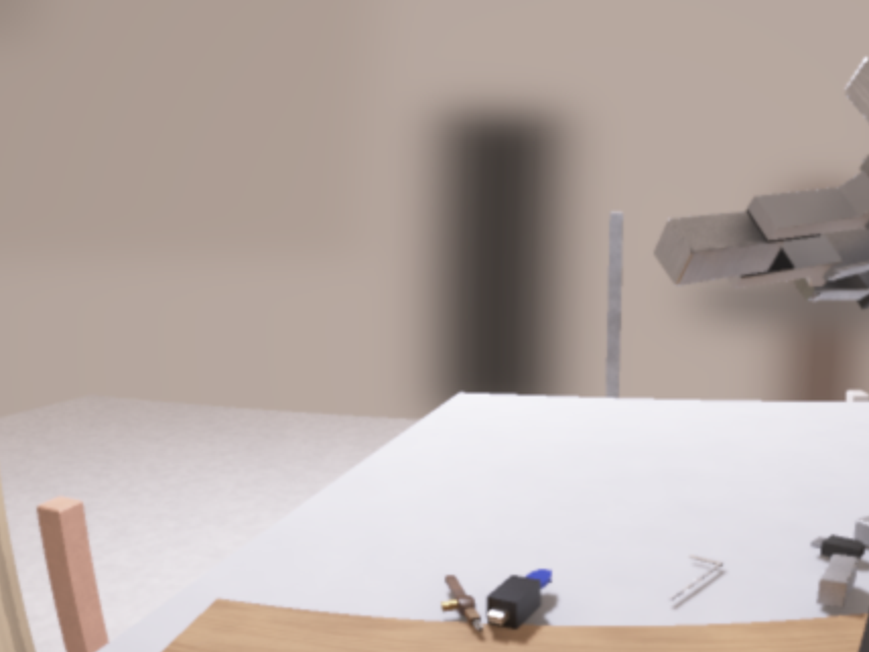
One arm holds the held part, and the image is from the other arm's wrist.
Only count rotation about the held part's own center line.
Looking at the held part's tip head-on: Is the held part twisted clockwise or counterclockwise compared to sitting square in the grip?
Counterclockwise

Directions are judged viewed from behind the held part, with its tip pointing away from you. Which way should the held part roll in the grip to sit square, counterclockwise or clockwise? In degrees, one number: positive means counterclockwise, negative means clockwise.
6
